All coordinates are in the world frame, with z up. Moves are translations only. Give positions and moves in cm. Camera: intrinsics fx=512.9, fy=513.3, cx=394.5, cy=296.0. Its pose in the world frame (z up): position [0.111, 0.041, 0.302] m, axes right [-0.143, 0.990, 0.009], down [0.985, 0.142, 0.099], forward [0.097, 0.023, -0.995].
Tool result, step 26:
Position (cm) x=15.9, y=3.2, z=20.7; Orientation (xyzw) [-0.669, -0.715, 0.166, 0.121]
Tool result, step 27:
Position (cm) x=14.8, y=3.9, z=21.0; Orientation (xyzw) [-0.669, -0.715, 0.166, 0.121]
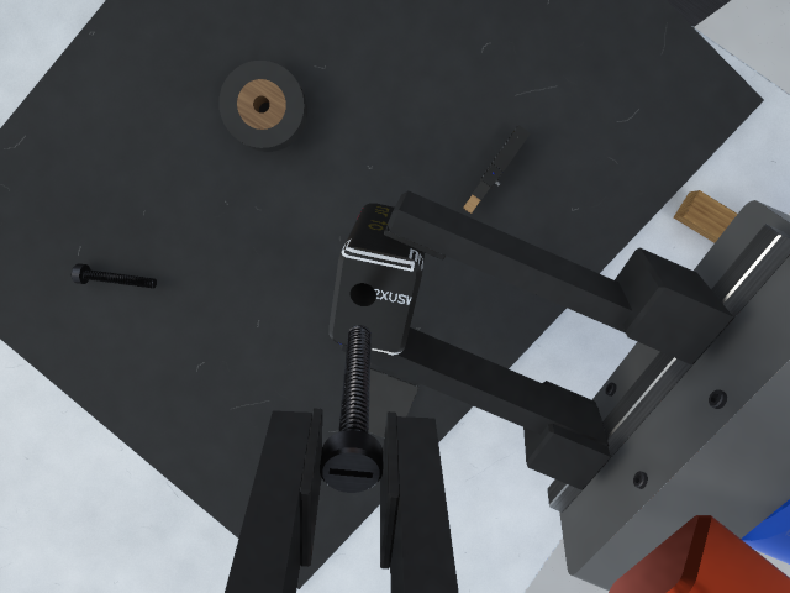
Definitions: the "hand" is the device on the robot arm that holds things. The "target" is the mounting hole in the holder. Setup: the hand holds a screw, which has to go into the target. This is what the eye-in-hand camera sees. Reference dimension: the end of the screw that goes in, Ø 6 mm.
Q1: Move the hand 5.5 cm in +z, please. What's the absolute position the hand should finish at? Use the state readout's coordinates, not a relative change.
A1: x=14.8, y=3.9, z=26.5
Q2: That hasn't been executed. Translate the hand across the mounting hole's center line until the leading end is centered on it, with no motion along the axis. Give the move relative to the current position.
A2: x=-0.4, y=-0.2, z=0.2
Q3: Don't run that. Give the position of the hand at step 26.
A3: x=15.9, y=3.2, z=20.7
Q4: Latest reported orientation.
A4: [-0.669, -0.715, 0.166, 0.121]
